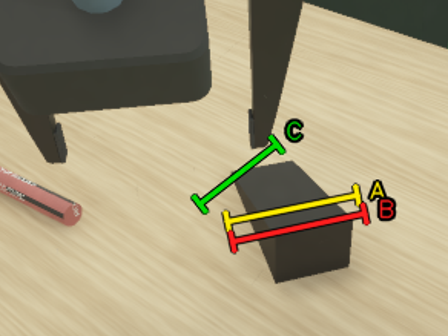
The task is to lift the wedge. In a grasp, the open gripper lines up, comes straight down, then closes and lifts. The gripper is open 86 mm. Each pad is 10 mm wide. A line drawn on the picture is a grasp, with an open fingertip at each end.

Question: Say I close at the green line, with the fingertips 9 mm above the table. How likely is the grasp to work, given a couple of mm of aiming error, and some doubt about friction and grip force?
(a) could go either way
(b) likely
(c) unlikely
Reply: c
